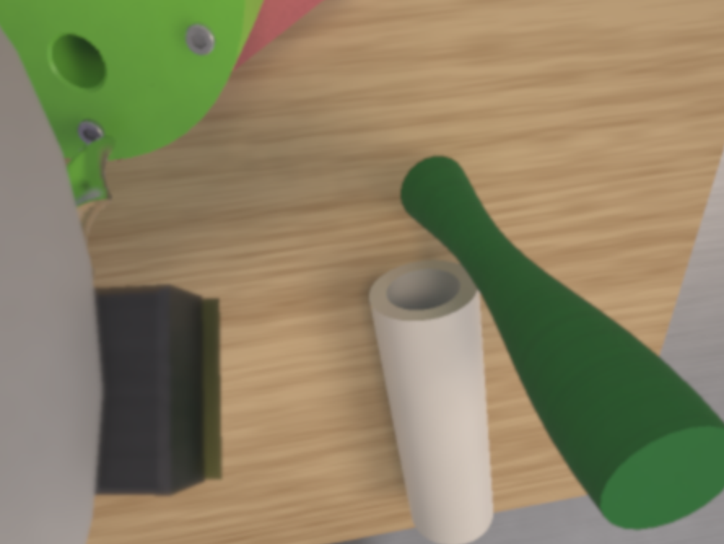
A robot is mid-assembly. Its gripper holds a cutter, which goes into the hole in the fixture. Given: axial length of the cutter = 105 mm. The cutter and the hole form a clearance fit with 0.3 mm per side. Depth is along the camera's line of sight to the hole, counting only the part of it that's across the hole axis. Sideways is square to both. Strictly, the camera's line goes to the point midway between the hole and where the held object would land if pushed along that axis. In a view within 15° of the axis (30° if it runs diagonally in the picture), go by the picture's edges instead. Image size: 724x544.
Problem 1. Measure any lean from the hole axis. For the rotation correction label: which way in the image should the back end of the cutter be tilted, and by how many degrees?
Left, 7°
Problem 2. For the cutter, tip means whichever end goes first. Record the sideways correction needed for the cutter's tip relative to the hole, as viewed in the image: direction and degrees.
Right, 7°
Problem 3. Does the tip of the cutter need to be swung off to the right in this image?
Yes.
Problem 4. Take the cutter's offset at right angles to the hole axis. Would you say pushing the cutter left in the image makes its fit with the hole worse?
No
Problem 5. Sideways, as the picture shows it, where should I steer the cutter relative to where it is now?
Further left
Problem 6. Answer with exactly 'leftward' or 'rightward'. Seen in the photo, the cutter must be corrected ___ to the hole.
leftward
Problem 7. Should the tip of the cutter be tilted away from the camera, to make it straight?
No
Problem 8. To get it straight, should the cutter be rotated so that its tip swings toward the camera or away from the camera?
Toward the camera
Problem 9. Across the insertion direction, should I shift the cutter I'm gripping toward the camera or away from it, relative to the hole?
I should shift it toward the camera.
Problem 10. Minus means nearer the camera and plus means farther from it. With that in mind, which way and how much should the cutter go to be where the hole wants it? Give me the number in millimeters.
-11.0 mm
